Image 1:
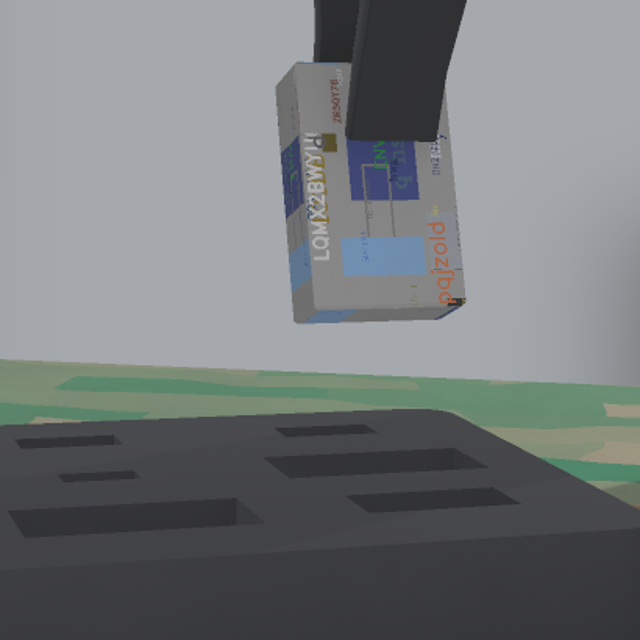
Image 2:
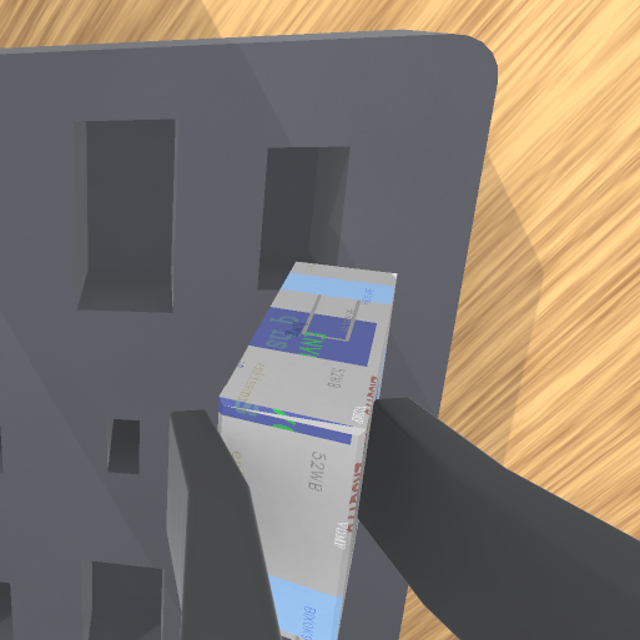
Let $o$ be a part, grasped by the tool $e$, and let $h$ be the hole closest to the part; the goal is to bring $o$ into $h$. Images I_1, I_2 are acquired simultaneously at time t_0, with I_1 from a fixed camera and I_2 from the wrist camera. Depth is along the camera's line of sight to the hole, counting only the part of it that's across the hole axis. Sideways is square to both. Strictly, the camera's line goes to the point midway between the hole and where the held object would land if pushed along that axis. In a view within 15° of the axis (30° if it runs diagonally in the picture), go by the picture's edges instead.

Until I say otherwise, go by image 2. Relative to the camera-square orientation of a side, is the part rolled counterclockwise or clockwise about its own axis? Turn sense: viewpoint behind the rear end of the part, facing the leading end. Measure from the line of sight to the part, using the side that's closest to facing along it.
Counterclockwise
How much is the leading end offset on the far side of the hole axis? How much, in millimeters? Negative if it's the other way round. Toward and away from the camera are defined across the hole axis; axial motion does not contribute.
11.5
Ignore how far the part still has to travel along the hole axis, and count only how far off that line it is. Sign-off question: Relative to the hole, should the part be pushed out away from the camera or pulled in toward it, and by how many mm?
In toward the camera, 11.5 mm
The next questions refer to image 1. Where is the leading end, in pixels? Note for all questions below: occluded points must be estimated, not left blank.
(380, 315)
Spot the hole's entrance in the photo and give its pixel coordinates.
(432, 499)
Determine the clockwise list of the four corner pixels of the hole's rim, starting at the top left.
(344, 495), (492, 487), (521, 504), (369, 513)
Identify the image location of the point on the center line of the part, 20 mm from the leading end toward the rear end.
(372, 226)
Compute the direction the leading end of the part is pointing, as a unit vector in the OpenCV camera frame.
[0.10, 0.97, -0.20]
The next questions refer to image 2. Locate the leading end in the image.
(335, 351)
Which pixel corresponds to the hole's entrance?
(301, 221)
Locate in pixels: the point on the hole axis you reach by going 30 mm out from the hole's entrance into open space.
(329, 263)
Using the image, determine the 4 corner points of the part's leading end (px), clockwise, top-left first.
(300, 264), (392, 275), (369, 435), (285, 416)
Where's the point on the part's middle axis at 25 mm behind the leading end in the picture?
(314, 414)
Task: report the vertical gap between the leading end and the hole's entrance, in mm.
42.2
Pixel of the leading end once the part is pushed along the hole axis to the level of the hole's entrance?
(296, 274)
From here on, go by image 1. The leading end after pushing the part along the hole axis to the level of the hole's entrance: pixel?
(375, 503)
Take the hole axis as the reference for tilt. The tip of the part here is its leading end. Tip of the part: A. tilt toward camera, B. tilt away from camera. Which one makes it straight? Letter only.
B
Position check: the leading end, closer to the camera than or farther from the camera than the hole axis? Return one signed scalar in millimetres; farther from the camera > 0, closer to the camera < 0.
-4.3
